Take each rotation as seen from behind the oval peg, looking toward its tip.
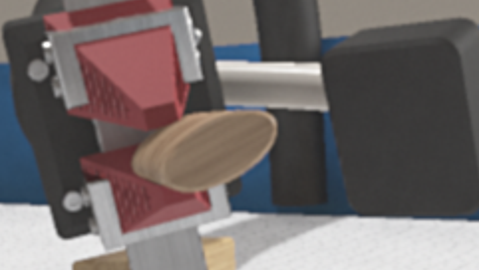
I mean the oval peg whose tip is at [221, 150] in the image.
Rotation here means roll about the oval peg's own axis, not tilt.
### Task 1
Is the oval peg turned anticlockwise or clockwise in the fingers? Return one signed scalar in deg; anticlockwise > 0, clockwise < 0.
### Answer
-15
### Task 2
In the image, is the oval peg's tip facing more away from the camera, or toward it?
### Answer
Toward
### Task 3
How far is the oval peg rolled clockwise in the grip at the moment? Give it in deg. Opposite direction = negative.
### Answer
15
